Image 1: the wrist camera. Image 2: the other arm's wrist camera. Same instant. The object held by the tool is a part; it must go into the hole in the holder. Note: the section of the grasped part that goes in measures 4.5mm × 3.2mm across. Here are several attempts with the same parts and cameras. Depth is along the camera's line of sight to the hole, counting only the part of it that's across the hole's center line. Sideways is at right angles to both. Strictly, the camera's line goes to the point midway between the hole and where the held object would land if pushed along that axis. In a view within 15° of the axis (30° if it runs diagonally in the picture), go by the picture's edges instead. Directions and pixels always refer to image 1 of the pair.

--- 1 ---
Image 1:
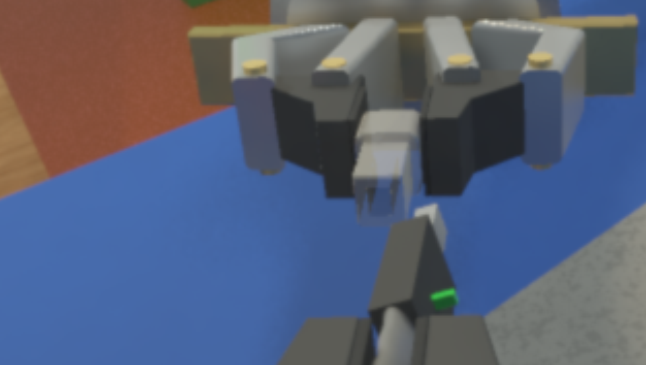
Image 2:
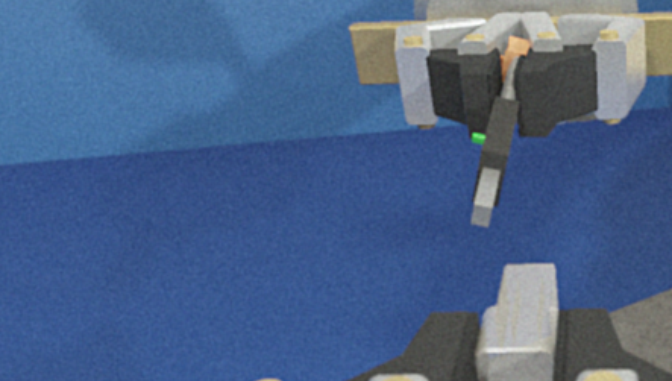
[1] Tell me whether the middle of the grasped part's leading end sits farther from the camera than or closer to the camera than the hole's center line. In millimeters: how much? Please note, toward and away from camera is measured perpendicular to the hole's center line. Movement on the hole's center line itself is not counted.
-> closer, 7 mm
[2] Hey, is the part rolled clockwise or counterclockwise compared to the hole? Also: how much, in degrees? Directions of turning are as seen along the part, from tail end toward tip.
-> counterclockwise, 16.2°

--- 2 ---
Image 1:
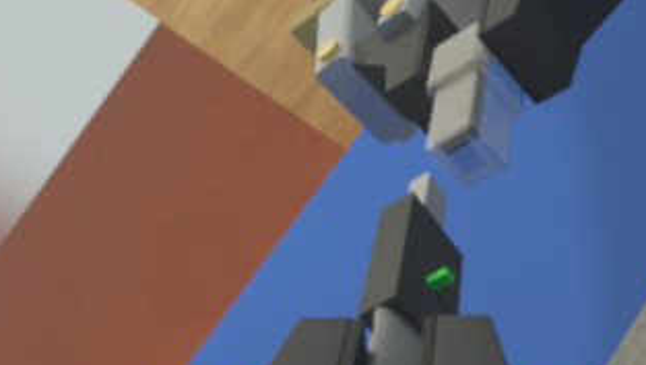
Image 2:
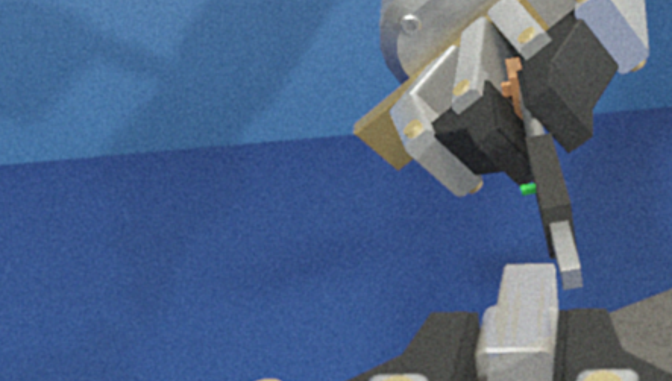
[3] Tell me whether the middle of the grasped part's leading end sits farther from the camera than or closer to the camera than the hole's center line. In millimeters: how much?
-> farther, 5 mm
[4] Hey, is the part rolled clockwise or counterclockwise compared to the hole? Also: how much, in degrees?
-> clockwise, 3.5°

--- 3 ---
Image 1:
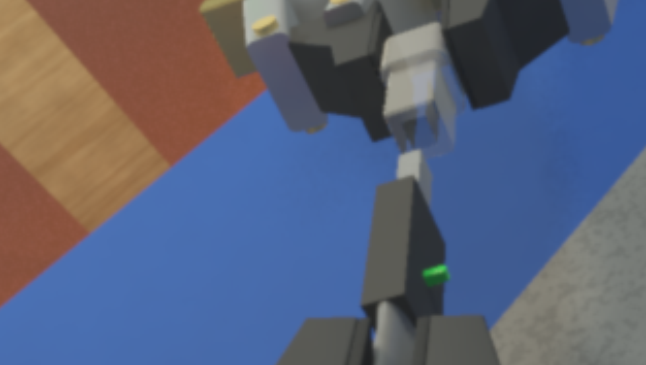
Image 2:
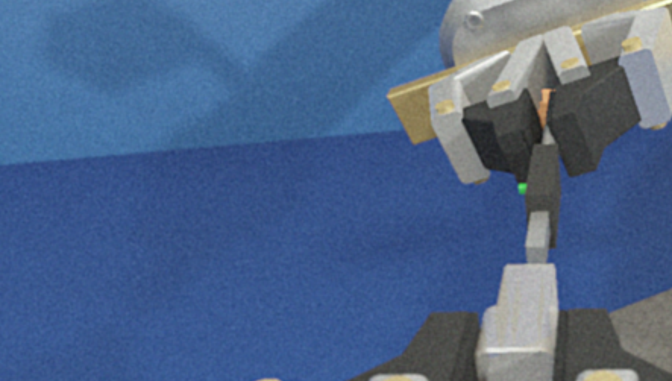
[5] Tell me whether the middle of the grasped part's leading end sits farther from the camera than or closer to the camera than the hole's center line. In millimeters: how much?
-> 0 mm
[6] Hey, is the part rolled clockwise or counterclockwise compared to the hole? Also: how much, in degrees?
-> 0.0°

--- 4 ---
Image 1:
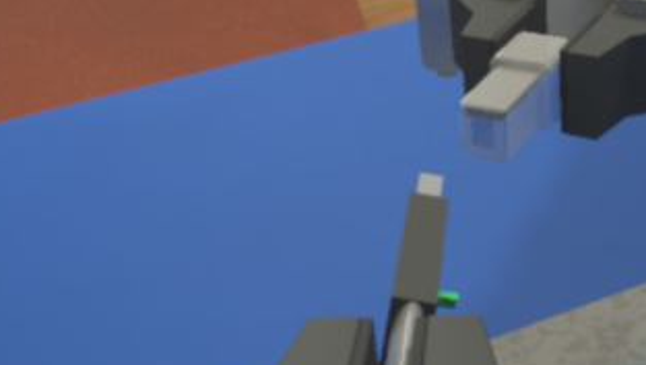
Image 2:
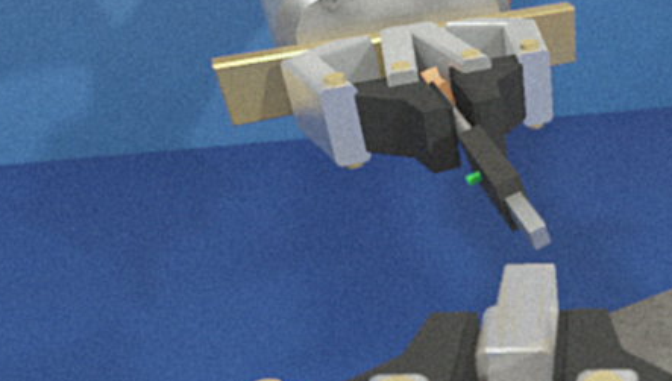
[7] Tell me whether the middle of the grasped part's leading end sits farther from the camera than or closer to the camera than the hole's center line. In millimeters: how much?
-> 0 mm
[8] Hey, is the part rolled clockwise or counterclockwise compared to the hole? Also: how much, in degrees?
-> clockwise, 13.0°
